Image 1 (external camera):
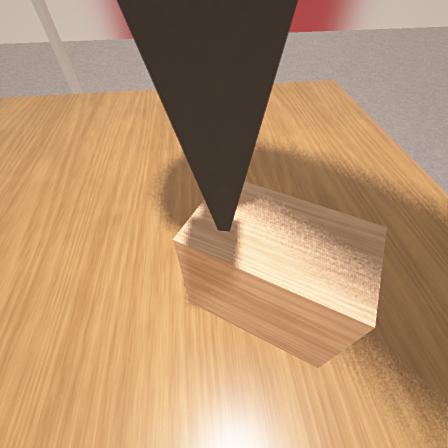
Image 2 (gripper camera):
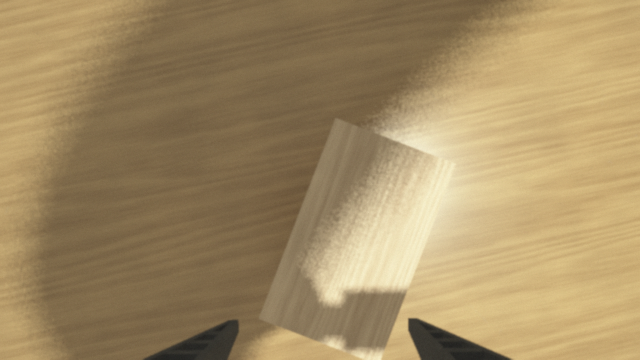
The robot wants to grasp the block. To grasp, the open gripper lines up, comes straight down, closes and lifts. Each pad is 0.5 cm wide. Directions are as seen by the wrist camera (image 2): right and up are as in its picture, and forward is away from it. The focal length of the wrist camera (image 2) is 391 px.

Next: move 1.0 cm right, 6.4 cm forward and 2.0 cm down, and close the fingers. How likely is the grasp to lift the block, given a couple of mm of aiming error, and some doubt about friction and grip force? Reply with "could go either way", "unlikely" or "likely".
unlikely

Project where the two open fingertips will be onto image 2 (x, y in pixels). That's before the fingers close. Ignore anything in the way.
[280, 318] and [400, 317]

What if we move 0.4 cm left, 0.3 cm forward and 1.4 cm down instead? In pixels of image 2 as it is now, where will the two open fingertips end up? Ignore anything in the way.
[231, 357] and [397, 356]

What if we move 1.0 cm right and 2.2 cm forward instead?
[270, 307] and [418, 306]

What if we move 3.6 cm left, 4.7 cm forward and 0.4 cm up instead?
[188, 284] and [318, 283]

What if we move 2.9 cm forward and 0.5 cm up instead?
[251, 291] and [394, 290]

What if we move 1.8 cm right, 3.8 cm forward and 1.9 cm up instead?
[290, 260] and [426, 258]

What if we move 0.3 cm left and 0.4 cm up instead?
[231, 316] and [400, 314]
